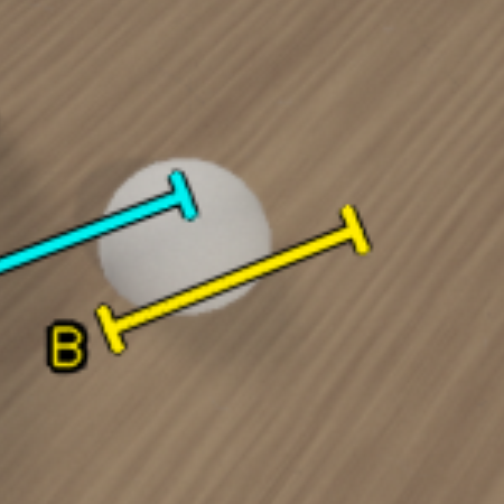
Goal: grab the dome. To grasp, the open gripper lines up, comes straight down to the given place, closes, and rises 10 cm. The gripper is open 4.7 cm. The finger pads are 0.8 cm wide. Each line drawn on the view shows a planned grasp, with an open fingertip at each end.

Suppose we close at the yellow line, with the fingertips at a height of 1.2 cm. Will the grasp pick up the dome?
No.
